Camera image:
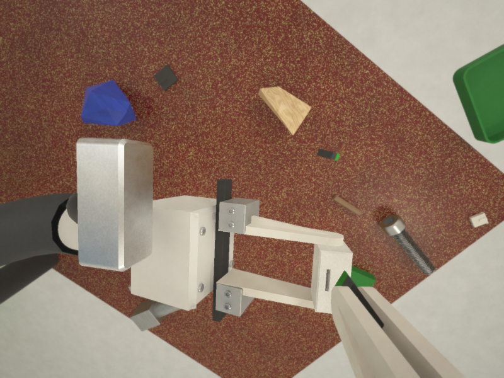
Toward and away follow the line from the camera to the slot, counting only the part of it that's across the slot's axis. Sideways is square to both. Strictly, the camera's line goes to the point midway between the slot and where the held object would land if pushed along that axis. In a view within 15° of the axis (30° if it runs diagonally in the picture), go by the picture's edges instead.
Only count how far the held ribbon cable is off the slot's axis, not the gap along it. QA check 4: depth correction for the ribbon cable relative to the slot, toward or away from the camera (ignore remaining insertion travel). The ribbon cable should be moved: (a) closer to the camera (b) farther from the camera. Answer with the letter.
b
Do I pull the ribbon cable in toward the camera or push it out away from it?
Push it out away from the camera, 8 mm.
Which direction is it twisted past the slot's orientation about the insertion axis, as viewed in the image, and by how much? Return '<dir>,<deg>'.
clockwise,24.8
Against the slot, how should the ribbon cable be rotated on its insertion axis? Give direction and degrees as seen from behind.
Anticlockwise 24.8°
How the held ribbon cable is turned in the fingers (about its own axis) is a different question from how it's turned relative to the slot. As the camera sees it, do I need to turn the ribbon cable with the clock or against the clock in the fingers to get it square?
against
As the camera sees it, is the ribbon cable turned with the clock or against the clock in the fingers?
with
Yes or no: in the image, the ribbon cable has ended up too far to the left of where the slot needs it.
No
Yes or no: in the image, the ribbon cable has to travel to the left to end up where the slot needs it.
Yes
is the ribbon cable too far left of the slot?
no
